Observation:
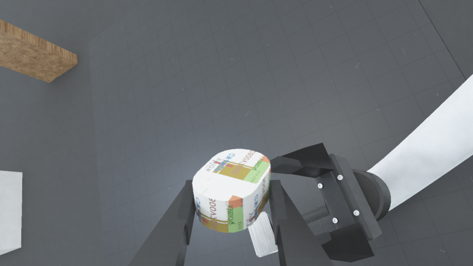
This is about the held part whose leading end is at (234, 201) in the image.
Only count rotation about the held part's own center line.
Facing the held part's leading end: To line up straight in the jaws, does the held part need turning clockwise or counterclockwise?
clockwise

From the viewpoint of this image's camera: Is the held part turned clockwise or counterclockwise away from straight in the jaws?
clockwise

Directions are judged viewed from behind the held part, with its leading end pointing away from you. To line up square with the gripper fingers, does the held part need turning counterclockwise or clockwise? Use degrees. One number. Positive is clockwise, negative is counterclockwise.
-26

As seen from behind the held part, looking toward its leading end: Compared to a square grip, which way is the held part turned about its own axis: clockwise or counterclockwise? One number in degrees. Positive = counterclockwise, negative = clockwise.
-26
